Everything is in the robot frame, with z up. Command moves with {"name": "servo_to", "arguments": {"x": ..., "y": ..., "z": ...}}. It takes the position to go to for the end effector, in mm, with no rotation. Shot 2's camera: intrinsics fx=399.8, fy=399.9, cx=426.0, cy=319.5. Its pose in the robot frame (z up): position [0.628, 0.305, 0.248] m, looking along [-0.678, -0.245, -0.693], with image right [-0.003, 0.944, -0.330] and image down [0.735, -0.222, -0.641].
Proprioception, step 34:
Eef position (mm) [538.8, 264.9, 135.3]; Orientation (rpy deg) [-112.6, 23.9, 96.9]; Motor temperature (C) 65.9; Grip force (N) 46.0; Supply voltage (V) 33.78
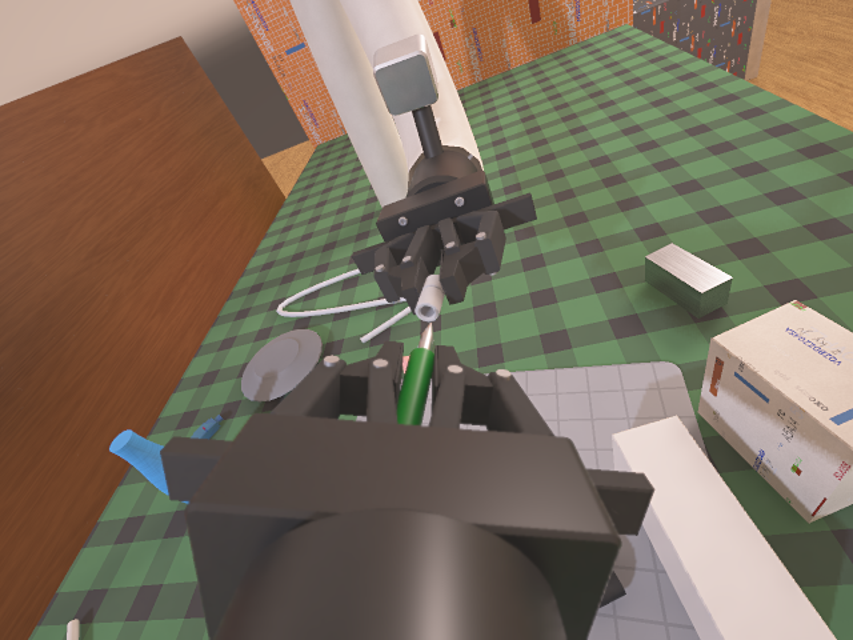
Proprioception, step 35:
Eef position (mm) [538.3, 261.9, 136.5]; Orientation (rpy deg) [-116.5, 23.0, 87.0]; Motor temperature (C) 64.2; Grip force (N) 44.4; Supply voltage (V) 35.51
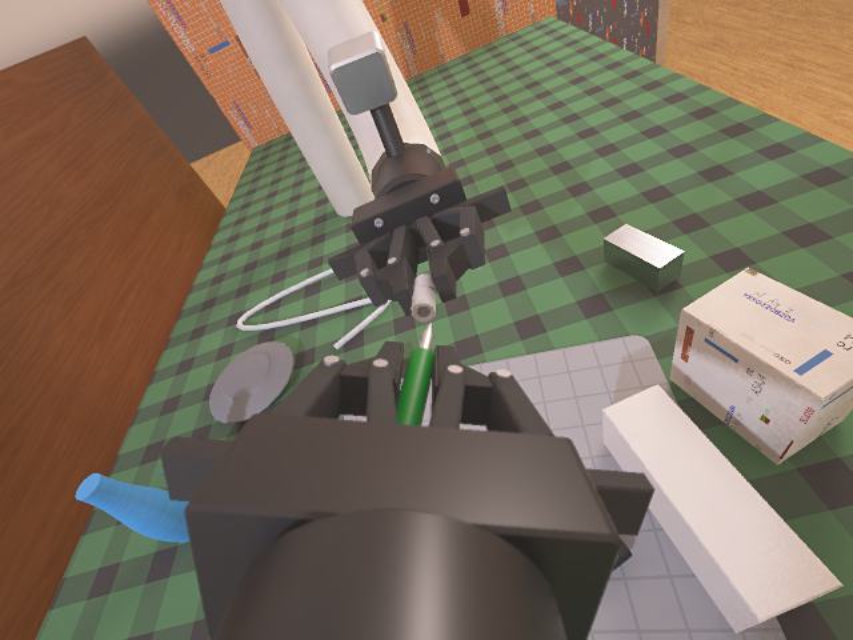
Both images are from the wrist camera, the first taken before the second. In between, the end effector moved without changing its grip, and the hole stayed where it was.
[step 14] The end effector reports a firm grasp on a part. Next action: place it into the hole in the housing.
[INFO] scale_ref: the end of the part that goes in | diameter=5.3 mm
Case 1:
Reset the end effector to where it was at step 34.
{"name": "servo_to", "arguments": {"x": 538.8, "y": 264.9, "z": 135.3}}
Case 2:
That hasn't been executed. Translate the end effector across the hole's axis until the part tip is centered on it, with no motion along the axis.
{"name": "servo_to", "arguments": {"x": 538.5, "y": 257.5, "z": 135.0}}
